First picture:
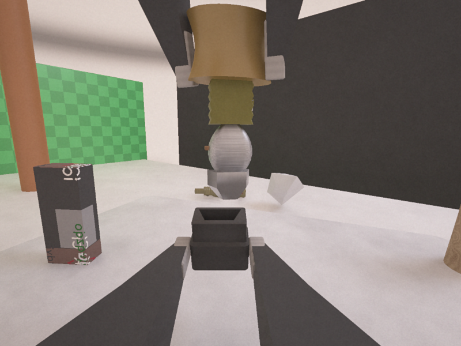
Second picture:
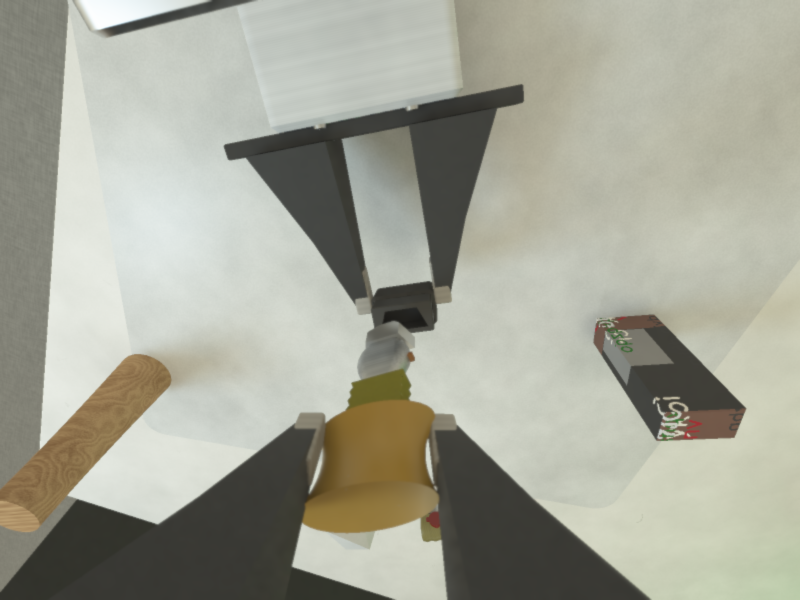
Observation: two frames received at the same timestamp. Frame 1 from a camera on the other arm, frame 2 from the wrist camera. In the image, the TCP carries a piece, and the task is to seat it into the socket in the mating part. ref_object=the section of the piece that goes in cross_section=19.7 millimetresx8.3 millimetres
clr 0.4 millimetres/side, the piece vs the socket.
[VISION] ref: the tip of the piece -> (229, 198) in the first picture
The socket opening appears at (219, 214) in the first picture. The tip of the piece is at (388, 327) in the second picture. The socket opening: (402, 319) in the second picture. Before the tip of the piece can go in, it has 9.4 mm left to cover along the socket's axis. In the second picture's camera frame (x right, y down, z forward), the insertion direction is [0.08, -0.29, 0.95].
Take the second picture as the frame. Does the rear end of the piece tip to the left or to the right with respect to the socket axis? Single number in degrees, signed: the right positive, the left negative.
5
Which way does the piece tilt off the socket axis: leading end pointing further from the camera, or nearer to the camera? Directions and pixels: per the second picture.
nearer
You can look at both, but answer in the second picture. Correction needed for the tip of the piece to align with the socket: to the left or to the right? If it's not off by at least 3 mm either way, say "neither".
right
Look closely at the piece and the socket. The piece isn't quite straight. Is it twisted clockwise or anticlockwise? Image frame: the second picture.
anticlockwise
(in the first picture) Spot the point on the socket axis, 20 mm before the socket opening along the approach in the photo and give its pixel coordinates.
(218, 176)
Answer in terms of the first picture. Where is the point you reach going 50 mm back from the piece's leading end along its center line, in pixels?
(230, 83)
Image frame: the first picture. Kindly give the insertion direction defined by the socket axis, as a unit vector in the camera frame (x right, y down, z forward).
[0.00, 0.92, 0.40]
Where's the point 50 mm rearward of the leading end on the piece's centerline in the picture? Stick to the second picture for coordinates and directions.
(376, 425)
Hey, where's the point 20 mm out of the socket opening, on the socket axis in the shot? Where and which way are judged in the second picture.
(398, 337)
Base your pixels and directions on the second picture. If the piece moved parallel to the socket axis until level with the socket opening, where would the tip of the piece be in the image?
(390, 319)
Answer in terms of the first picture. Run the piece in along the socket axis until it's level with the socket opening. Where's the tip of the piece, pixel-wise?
(230, 215)
